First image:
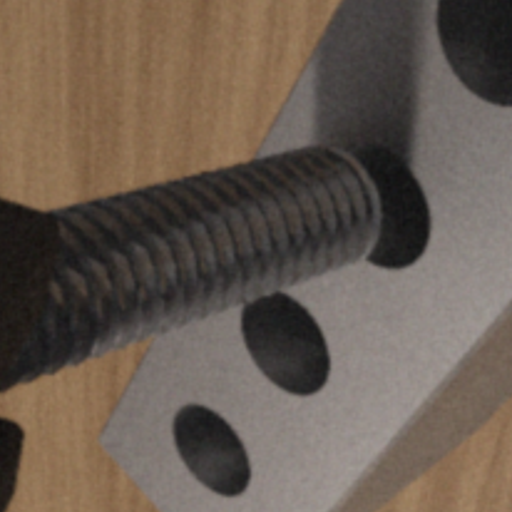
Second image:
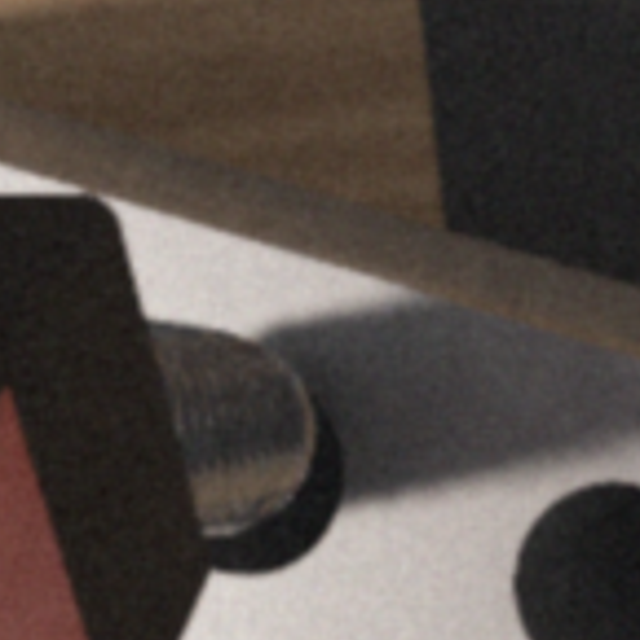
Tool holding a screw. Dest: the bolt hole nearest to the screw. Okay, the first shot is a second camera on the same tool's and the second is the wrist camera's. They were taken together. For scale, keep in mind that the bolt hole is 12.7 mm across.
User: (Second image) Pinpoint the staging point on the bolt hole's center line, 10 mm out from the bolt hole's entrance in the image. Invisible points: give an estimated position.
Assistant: (164, 483)

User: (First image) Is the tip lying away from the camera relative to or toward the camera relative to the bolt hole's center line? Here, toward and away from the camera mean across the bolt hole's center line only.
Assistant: Away

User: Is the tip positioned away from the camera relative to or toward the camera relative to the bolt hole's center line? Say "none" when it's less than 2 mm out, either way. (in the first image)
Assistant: none

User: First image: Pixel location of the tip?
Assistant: (336, 204)

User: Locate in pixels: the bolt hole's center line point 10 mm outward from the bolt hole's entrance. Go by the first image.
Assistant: (308, 243)

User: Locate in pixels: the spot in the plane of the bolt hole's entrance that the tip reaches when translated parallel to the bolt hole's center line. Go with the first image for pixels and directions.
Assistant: (357, 193)

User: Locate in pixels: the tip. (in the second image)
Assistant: (216, 432)

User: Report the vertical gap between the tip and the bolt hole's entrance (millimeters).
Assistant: 3.2 mm

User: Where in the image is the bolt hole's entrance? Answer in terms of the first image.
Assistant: (377, 207)

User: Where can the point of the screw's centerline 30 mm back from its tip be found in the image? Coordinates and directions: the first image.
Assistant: (73, 284)

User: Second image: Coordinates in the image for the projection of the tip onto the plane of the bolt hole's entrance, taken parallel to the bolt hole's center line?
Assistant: (240, 429)

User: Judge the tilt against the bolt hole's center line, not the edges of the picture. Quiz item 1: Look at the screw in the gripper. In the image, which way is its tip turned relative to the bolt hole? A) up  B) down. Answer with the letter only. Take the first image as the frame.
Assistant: B

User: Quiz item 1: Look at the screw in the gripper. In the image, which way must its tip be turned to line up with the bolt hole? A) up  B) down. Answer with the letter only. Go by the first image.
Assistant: A

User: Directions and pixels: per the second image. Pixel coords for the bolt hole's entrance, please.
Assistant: (241, 471)

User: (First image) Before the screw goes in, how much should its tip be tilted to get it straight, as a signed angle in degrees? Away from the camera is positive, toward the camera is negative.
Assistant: -2.3°

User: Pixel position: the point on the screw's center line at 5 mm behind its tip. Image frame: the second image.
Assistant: (186, 430)

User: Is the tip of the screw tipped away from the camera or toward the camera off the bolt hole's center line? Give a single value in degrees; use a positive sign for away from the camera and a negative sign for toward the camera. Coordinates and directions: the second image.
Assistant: +6.3

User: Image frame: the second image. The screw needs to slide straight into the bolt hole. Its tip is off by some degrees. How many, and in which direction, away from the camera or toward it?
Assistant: 6.3 degrees, away from the camera.
